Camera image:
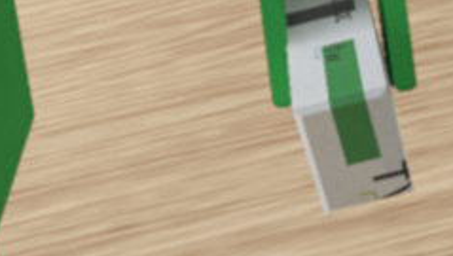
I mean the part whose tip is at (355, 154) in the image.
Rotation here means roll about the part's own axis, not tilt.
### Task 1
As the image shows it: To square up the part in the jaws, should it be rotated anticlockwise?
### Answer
no

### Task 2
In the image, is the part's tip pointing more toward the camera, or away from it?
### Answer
toward
